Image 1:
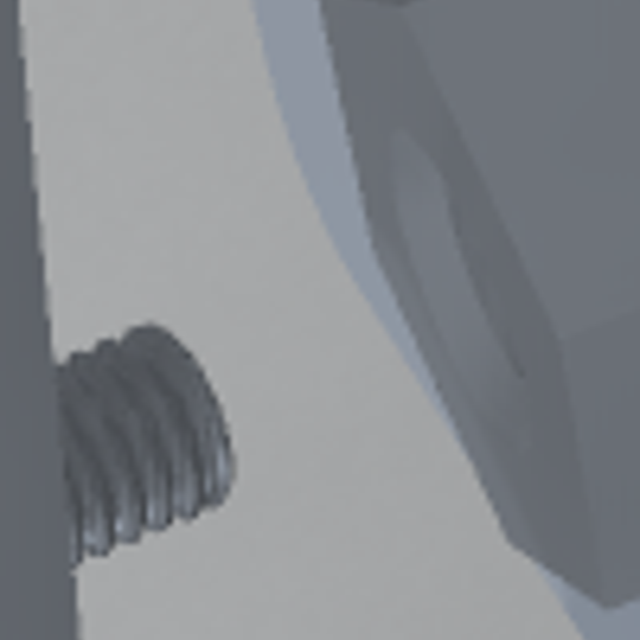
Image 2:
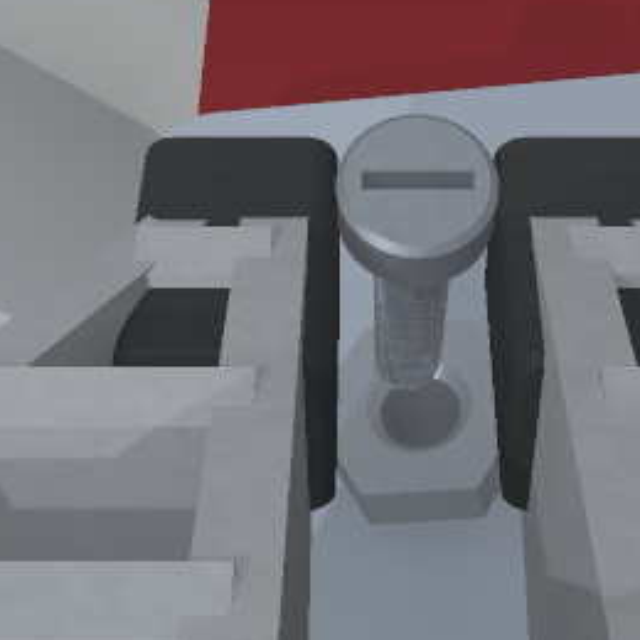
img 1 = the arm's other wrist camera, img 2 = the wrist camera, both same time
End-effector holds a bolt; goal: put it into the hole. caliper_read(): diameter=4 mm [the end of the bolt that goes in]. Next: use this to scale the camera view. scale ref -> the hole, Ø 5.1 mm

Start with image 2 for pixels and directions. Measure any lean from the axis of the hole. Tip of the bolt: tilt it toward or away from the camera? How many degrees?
Toward, 12°

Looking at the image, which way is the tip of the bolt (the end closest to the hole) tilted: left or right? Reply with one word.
left

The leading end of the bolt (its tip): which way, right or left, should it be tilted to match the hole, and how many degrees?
Right, 6°
